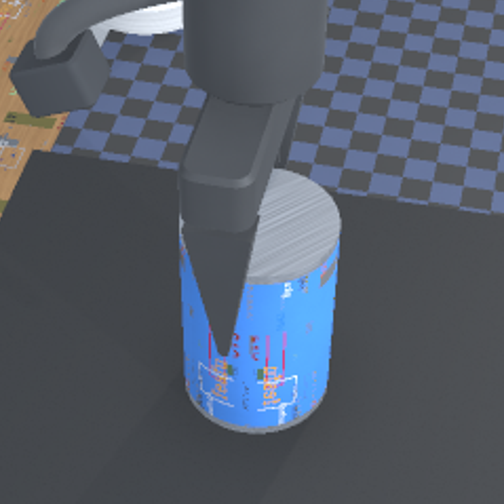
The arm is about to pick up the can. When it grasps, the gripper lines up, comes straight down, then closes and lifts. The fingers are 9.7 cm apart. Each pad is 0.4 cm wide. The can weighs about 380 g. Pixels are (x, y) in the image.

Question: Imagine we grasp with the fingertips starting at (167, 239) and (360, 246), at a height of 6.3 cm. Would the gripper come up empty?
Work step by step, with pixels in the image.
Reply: Way in: clear.
The fingers overlap it by 4.7 cm from their tips.
They meet a corner or a slope.
That's too steep for friction to hold.
Answer: Yes
